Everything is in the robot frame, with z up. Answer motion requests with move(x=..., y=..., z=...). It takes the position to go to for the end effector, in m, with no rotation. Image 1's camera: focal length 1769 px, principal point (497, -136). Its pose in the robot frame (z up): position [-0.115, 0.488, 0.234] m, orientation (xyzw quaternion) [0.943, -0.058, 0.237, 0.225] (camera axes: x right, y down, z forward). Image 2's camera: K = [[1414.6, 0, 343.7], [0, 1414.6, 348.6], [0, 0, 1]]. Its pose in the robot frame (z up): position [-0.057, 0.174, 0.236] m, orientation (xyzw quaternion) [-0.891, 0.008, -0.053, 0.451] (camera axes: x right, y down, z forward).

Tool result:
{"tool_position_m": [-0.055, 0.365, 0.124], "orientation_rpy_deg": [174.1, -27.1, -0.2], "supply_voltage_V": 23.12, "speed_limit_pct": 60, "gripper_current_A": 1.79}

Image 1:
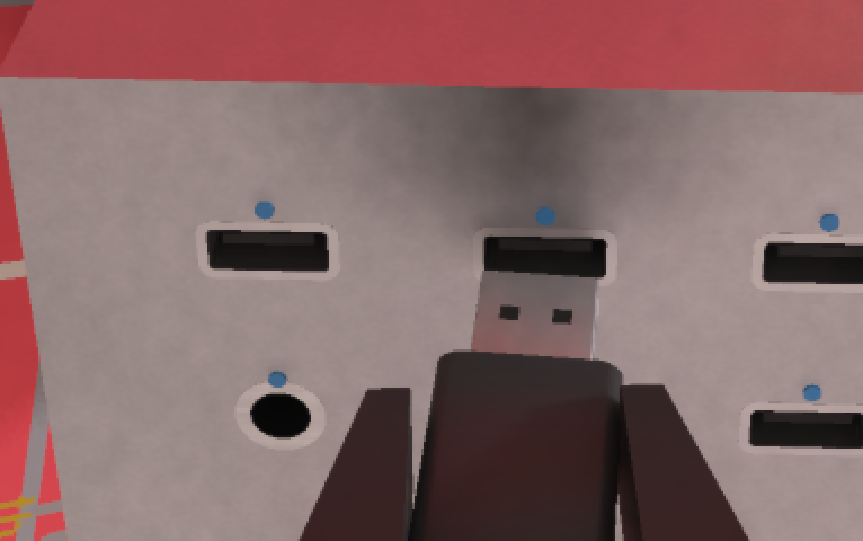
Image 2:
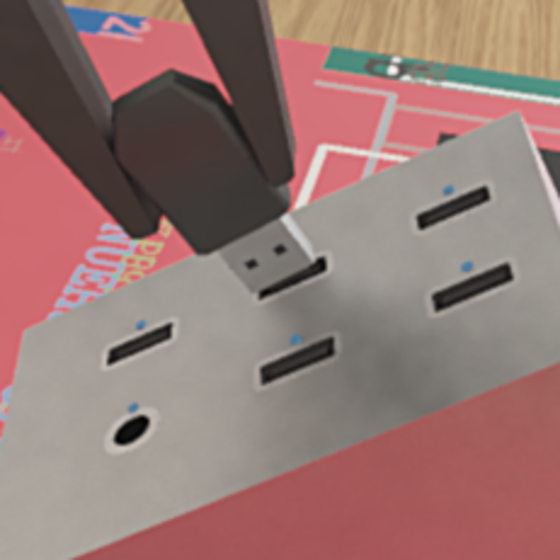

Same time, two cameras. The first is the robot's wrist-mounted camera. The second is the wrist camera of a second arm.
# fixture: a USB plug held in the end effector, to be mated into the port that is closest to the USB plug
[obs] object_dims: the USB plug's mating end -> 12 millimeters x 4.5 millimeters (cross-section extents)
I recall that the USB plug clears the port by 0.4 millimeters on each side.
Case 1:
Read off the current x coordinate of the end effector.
-0.055
